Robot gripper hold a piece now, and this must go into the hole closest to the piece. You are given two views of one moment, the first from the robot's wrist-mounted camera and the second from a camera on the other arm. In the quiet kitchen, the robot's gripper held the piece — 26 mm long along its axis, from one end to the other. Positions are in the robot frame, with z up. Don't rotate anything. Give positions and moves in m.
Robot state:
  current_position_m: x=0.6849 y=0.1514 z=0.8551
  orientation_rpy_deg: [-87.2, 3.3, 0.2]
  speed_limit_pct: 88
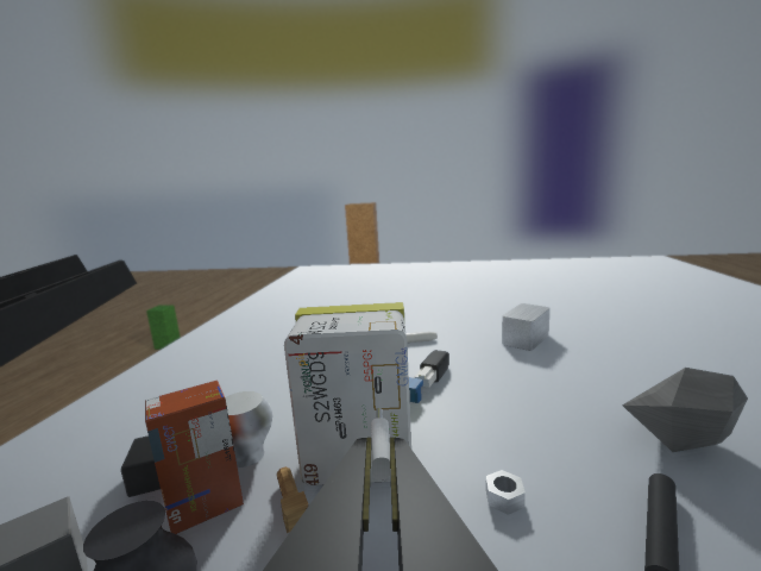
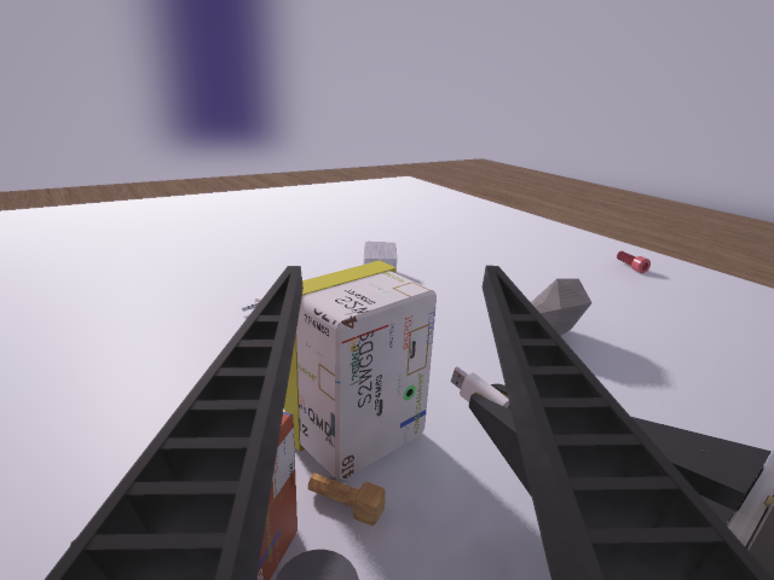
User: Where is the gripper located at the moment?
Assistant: x=0.6849 y=0.1514 z=0.8551

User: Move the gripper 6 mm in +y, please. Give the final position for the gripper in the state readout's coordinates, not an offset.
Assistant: x=0.6849 y=0.1574 z=0.8551
